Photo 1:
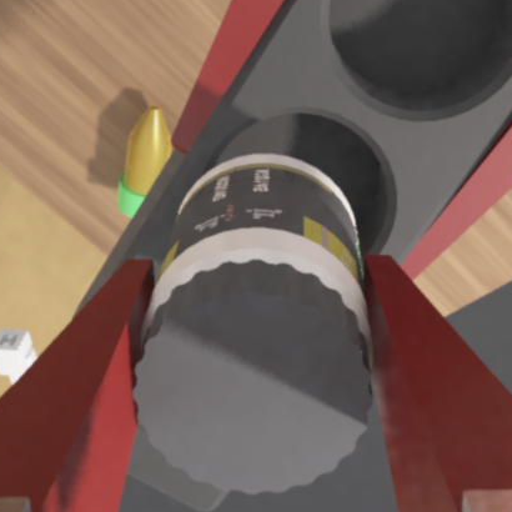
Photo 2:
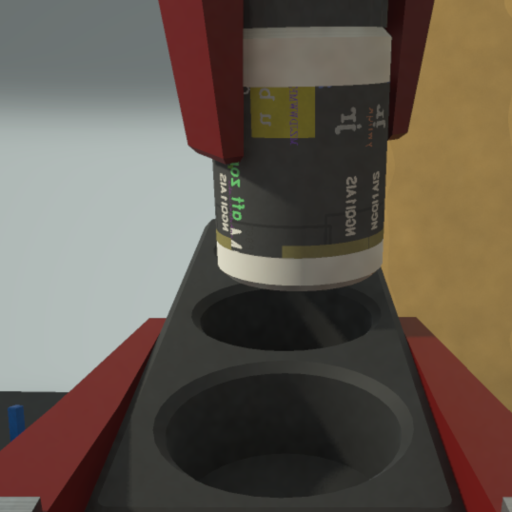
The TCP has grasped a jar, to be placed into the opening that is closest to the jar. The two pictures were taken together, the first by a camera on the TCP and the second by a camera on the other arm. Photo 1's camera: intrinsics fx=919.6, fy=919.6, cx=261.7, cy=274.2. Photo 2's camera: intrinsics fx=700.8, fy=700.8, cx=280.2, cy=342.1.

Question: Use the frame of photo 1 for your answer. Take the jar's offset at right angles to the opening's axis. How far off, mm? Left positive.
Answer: 7.5 mm

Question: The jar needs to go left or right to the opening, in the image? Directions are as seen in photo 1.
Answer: Right

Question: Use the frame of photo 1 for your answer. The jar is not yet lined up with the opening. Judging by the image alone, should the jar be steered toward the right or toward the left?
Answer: Toward the right

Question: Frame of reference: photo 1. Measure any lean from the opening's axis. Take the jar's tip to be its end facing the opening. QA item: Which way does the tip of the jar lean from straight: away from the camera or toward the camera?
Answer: The tip leans 2° toward the camera.

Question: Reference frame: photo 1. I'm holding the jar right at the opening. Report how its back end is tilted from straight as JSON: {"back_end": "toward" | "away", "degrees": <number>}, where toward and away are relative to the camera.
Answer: {"back_end": "away", "degrees": 2}

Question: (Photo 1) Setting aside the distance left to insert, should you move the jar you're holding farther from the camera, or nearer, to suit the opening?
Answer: Nearer
